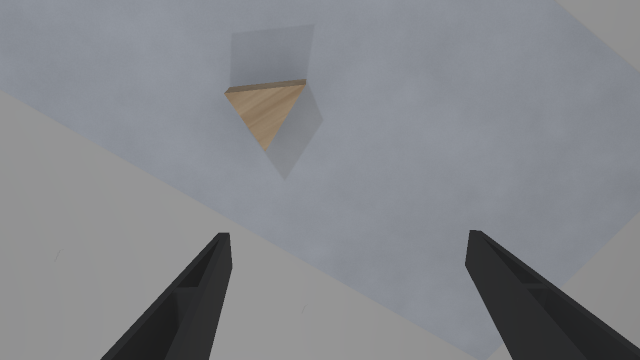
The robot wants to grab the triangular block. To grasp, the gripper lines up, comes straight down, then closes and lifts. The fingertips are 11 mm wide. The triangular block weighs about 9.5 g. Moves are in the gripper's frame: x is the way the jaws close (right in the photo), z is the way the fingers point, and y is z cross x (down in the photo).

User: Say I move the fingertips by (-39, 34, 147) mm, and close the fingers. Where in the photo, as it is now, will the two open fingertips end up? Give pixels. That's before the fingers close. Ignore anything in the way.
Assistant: (210, 173) and (318, 172)

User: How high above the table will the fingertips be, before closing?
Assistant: 12 mm

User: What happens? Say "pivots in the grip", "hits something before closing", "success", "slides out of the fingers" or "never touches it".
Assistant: never touches it
